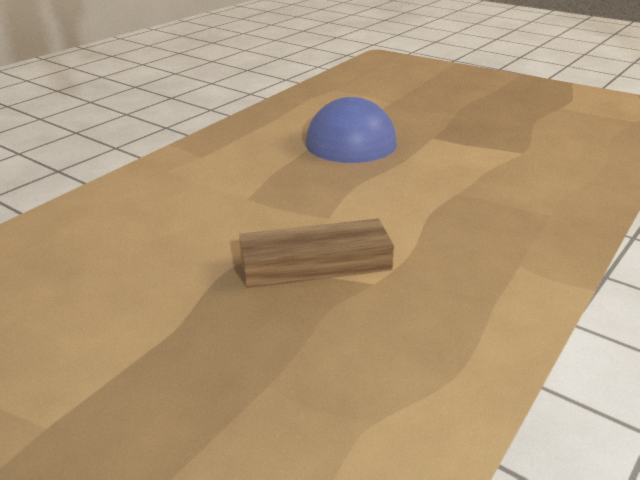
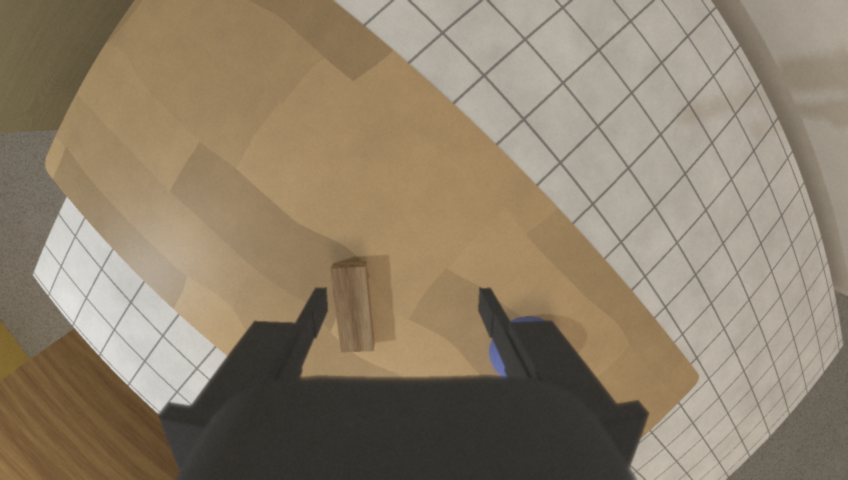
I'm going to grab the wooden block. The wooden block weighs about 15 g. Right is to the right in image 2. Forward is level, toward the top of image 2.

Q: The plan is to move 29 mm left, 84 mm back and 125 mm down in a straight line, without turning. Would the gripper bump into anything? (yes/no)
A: no
